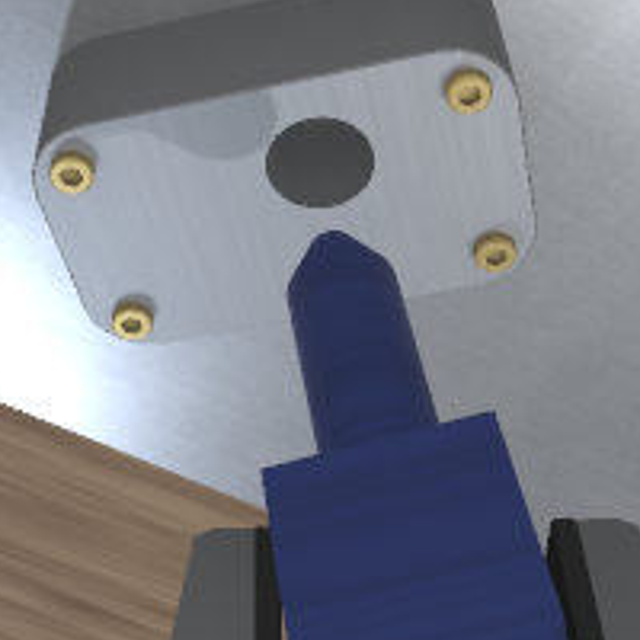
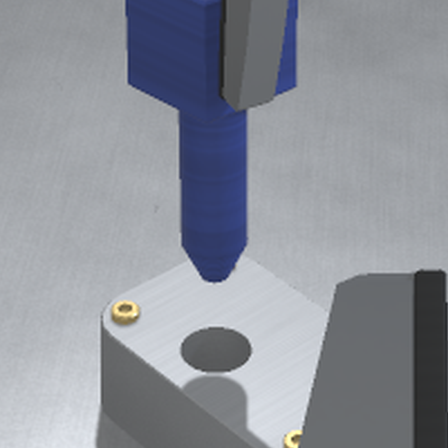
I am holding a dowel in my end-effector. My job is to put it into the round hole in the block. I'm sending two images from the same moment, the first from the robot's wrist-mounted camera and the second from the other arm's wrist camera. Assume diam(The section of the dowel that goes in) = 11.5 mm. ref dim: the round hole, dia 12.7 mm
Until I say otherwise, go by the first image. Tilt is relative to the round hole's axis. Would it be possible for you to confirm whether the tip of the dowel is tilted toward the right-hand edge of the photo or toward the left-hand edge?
It is tilted toward the left-hand edge.

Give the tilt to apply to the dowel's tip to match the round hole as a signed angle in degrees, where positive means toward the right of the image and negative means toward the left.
+6°

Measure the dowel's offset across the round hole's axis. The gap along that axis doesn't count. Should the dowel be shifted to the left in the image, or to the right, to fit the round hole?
It should be shifted to the left.

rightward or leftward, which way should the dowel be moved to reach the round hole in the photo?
leftward

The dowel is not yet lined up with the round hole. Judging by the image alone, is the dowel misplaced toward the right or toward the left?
Toward the right
